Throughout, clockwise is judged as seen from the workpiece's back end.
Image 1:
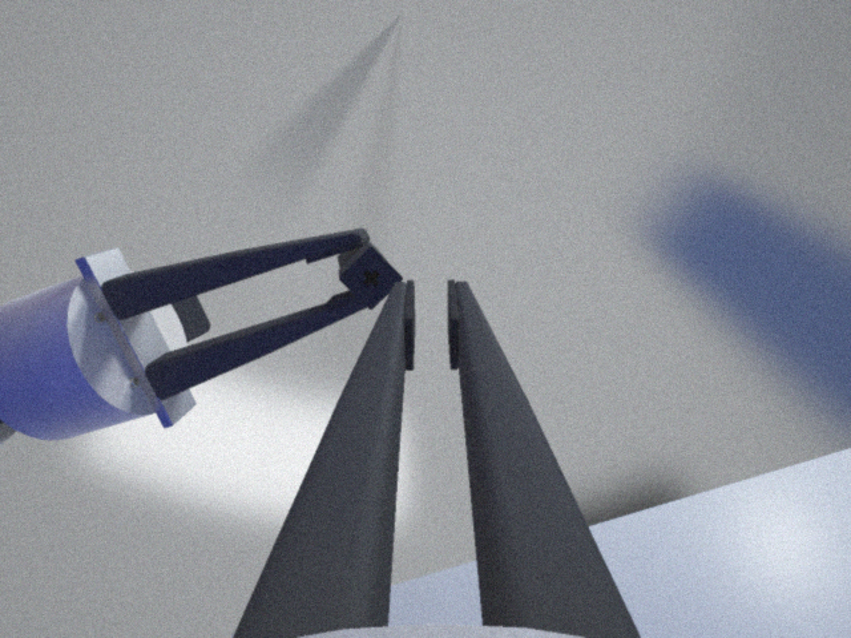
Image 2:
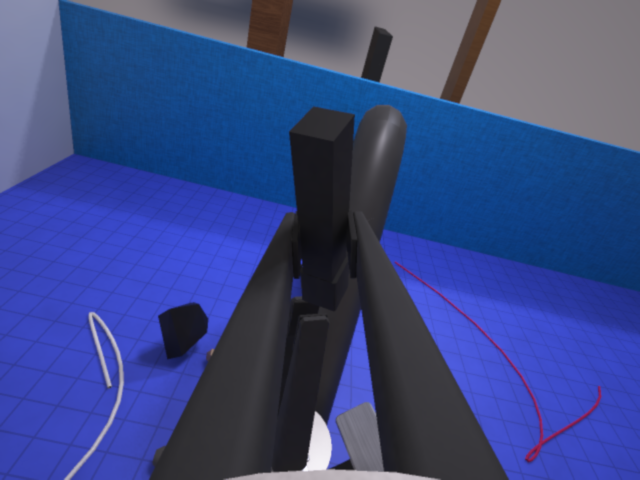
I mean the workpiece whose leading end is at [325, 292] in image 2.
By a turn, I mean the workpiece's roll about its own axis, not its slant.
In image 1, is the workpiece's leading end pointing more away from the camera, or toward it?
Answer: toward
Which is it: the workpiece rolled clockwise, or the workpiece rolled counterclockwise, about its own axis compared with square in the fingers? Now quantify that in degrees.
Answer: clockwise, 24°
